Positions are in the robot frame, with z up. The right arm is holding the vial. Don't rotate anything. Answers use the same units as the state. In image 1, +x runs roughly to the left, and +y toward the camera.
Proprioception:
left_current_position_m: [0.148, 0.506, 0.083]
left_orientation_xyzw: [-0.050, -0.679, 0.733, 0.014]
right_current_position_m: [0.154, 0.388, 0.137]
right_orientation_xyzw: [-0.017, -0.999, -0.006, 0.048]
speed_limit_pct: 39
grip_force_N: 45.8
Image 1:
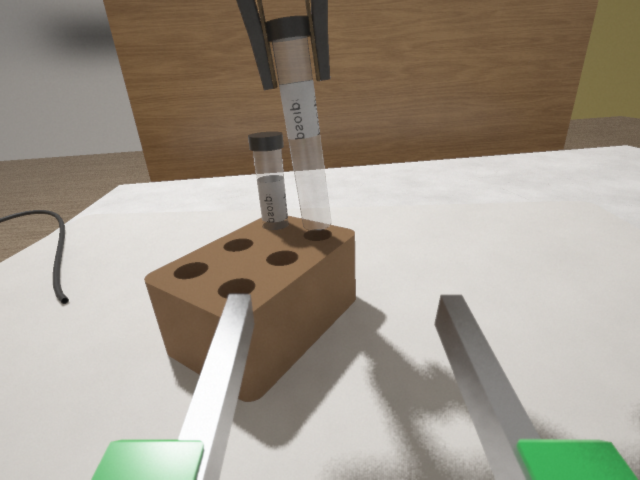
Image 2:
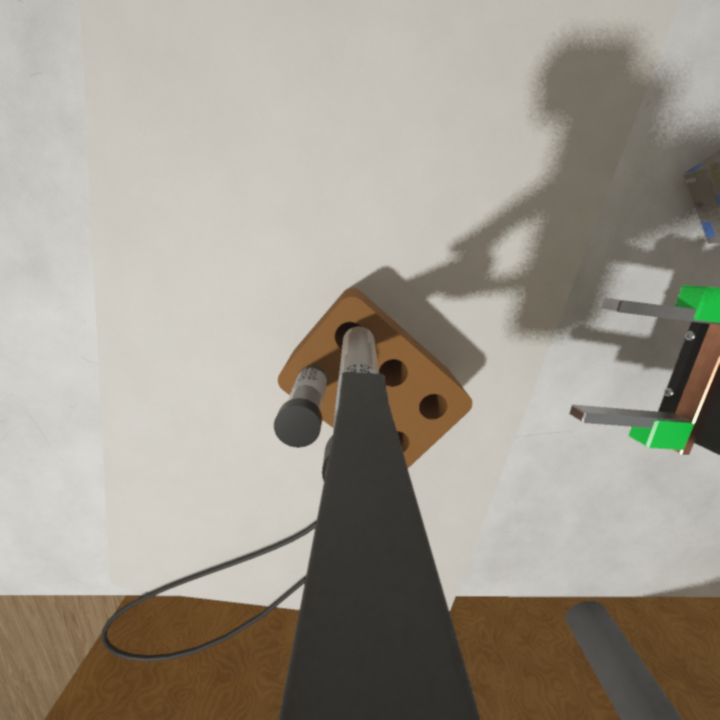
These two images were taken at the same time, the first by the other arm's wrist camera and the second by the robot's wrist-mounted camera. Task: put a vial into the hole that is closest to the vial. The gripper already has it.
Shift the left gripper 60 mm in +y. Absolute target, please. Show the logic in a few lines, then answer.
Now at [0.148, 0.506, 0.083]
Move by [0.000, 0.060, 0.000]
x: 0.148 + 0.000 = 0.148
y: 0.506 + 0.060 = 0.566
z: 0.083 + 0.000 = 0.083
Answer: [0.148, 0.566, 0.083]

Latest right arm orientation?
[-0.017, -0.999, -0.006, 0.048]
